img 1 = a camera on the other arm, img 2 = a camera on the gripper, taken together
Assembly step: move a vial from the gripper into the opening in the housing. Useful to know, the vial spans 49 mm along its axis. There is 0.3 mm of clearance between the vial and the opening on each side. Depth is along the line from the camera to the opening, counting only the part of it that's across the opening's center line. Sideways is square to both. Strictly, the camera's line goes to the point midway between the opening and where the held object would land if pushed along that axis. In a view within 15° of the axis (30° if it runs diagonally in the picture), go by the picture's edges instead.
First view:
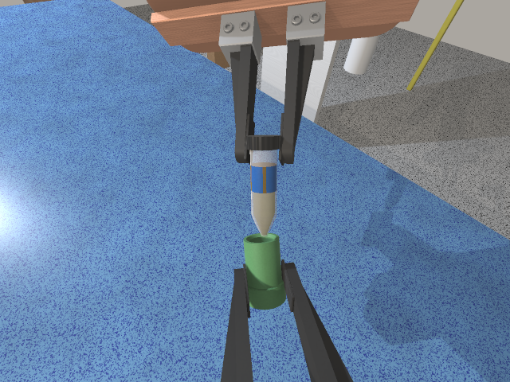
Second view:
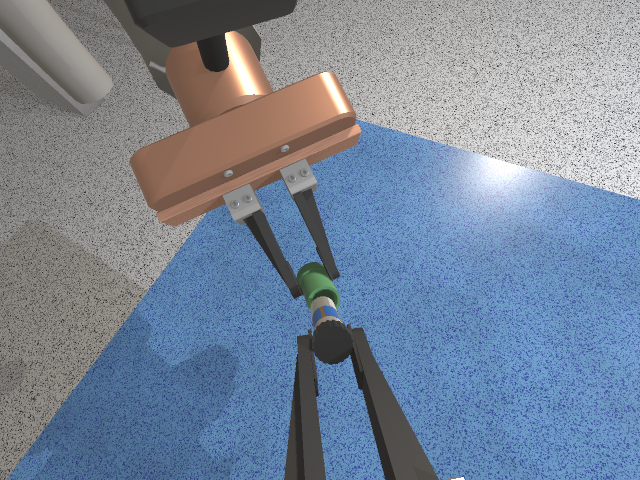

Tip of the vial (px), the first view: (264, 235)
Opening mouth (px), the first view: (261, 237)
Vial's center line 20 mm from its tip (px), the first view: (263, 197)
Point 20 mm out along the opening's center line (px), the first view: (258, 199)
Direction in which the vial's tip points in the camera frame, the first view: [0.02, 0.96, 0.28]
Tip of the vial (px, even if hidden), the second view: (320, 300)
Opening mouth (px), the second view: (324, 301)
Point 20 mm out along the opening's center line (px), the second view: (333, 321)
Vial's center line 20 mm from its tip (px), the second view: (324, 315)
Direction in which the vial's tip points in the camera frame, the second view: [-0.11, -0.13, 0.99]
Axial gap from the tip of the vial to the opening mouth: 1.9 mm
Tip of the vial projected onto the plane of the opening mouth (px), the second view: (319, 299)
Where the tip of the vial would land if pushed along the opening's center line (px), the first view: (264, 239)

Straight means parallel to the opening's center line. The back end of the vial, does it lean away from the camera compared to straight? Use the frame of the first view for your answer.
No

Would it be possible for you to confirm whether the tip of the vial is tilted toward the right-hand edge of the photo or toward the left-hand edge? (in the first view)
It is tilted toward the left-hand edge.

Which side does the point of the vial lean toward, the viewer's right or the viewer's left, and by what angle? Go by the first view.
The viewer's left, 3°

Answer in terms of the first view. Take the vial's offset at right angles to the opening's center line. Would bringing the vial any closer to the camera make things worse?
Yes

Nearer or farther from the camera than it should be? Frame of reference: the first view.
nearer

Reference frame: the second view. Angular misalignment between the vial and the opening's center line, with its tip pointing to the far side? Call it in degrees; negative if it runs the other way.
11

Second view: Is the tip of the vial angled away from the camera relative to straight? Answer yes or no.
yes

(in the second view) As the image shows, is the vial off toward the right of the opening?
No

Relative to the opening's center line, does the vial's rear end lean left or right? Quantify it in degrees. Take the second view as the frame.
Left, 3°

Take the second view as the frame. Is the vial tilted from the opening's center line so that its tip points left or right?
Right

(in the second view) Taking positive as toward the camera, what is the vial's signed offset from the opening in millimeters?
+2.6 mm
